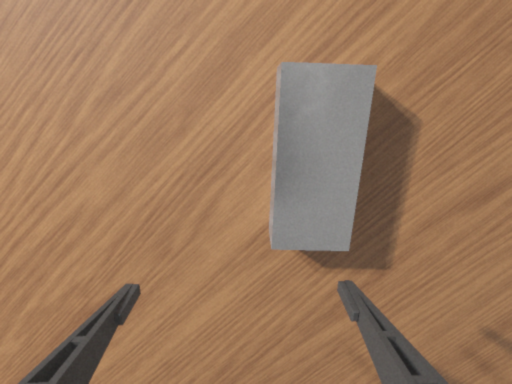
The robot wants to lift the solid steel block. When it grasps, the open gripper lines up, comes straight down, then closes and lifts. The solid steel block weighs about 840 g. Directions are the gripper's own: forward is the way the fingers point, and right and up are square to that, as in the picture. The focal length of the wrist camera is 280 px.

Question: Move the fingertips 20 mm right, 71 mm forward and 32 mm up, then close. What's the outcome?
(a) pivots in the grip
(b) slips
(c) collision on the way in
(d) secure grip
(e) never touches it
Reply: c

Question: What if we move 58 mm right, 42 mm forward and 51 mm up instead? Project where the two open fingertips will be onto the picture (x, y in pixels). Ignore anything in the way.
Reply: (291, 128) and (447, 127)
